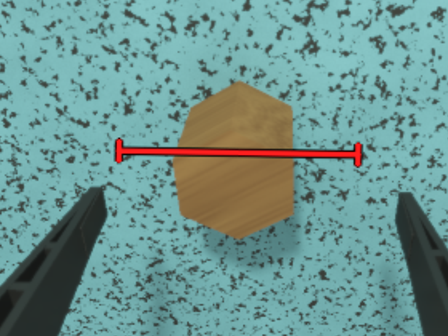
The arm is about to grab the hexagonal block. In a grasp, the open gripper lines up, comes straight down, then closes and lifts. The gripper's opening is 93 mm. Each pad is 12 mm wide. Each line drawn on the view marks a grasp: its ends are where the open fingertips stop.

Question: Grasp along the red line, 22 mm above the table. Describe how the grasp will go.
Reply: It's held firmly, and lifts cleanly.
